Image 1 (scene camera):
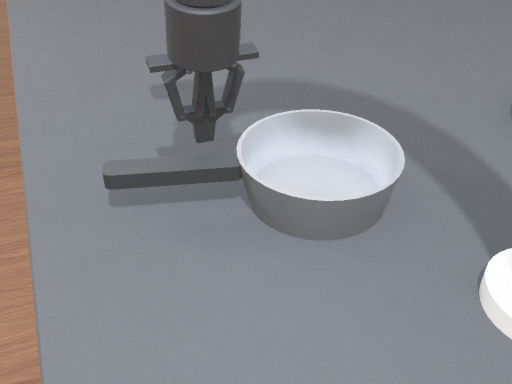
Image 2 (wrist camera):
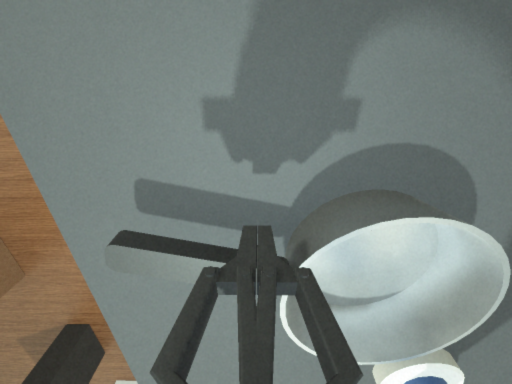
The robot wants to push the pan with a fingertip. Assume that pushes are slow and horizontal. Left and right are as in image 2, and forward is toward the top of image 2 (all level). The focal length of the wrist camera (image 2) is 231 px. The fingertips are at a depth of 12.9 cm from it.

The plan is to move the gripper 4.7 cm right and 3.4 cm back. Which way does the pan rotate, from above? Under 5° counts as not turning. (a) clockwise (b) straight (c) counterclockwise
b

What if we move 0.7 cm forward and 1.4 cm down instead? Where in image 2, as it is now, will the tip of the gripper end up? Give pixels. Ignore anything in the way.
[257, 208]

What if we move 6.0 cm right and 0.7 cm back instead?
[362, 241]

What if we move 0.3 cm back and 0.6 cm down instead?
[257, 228]
